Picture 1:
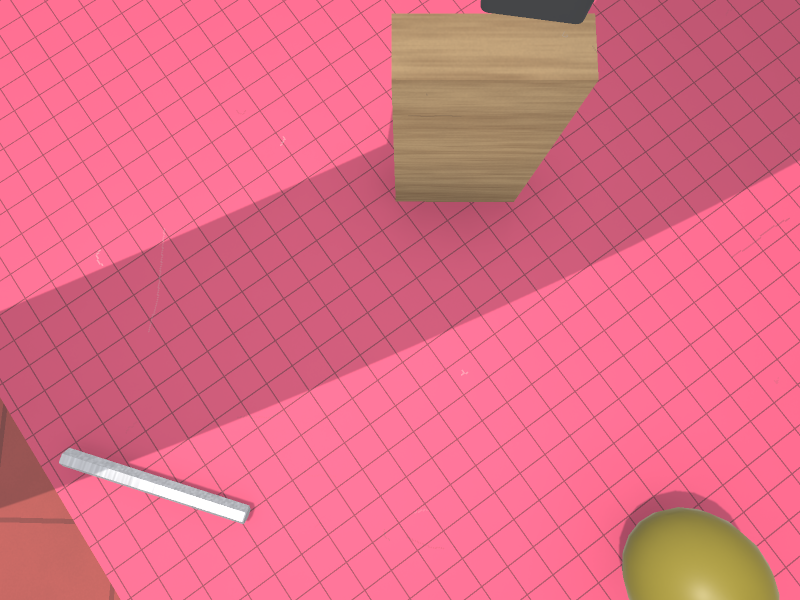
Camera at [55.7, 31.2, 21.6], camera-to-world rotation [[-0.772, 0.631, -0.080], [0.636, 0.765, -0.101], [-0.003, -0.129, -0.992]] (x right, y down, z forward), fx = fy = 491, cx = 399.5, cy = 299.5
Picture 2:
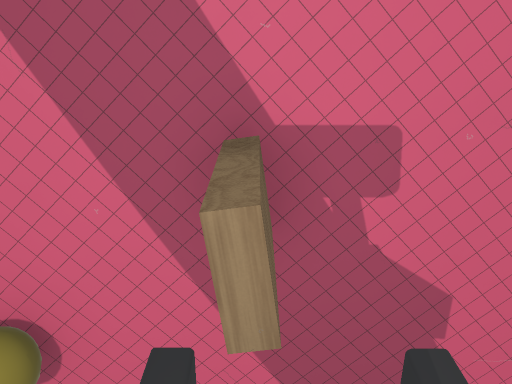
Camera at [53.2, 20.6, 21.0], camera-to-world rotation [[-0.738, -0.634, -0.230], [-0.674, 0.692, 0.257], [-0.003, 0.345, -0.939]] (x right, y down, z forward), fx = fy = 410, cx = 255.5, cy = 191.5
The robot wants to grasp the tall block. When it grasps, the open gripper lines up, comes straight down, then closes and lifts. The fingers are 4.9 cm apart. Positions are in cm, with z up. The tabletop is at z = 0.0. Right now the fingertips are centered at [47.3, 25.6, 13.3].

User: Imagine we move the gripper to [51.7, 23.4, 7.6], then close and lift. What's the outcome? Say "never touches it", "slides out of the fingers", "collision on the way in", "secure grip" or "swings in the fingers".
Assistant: never touches it

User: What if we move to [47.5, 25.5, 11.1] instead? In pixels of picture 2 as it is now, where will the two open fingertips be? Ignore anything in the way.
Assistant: [203, 314] and [372, 315]

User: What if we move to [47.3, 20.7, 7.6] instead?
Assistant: [310, 166] and [454, 167]
